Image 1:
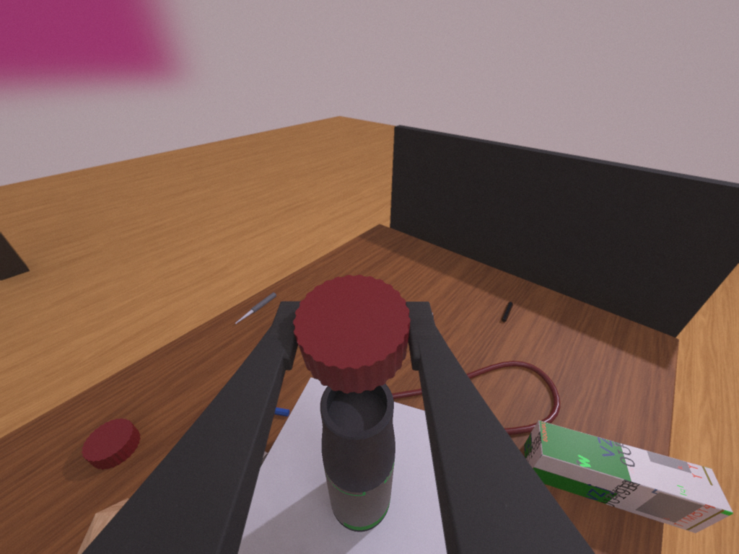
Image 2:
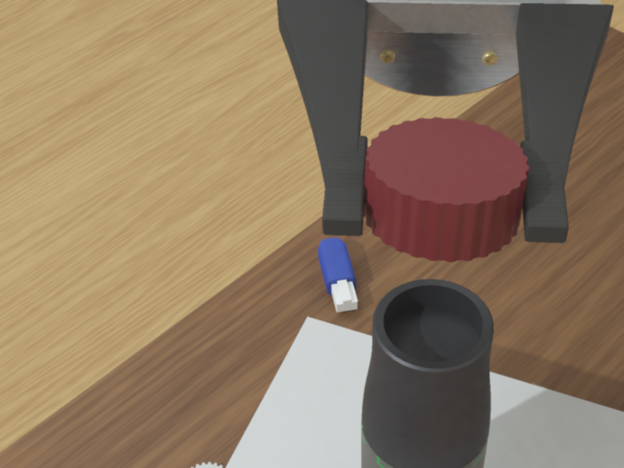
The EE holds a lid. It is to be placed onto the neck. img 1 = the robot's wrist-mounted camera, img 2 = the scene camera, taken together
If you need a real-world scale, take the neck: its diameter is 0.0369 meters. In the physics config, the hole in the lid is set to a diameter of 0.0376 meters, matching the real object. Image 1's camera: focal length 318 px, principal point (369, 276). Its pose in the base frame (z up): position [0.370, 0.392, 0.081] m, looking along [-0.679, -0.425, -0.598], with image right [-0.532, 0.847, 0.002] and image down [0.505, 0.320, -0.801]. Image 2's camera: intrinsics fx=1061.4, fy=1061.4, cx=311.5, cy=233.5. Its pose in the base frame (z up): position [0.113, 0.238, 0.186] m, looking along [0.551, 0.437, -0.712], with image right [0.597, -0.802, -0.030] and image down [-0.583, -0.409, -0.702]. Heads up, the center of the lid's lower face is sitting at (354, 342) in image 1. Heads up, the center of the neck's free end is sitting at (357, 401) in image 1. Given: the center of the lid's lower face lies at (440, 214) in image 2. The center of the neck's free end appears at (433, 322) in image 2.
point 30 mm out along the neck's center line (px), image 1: (355, 363)
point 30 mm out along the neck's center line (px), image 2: (438, 254)
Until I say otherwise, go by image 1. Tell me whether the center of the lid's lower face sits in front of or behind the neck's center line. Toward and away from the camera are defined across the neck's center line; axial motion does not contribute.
in front
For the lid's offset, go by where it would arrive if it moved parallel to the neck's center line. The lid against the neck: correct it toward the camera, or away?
away
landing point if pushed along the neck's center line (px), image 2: (432, 319)
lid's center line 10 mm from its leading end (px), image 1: (353, 328)
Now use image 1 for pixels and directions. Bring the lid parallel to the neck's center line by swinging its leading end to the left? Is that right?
yes
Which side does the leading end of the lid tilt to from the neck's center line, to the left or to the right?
right
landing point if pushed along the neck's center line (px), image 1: (357, 404)
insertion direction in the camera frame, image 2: [0.03, 0.70, 0.71]
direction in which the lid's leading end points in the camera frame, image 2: [-0.02, 0.80, 0.60]
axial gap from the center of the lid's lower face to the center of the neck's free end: 44.8 mm
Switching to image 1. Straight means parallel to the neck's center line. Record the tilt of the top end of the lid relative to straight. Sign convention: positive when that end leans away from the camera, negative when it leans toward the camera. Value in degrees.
-8.8°
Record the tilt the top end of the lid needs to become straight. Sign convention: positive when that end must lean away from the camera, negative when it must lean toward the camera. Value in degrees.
8.8°
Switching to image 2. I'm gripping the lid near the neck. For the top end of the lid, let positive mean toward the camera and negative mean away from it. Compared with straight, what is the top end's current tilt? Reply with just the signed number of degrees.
-9.1
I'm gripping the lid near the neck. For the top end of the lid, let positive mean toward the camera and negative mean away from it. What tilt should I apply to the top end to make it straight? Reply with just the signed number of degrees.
9.1
